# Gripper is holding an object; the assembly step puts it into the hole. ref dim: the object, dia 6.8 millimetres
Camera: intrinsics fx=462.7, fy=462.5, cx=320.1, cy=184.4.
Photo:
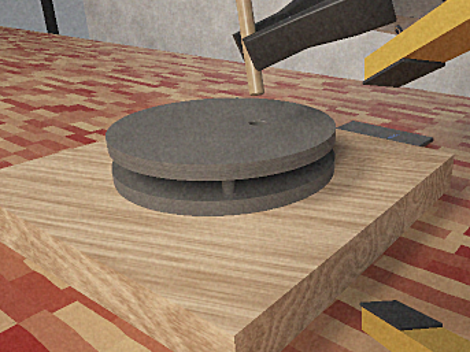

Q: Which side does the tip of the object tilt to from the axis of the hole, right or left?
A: right
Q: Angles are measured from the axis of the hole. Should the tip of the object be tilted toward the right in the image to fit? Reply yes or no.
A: no
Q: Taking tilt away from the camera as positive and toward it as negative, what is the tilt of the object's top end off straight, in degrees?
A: +19°
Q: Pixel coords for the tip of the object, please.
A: (257, 95)
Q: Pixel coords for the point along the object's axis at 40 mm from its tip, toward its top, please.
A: (244, 3)
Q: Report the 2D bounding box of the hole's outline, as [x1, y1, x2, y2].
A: [249, 120, 266, 125]
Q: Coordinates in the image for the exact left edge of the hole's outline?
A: (249, 122)
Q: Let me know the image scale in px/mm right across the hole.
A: 2.2
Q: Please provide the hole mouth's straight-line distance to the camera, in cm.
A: 21.8 cm
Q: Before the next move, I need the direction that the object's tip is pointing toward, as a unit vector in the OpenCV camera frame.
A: [0.13, 0.99, 0.11]
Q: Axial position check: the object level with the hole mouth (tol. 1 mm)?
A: no
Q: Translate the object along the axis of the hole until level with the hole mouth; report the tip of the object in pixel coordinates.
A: (258, 123)
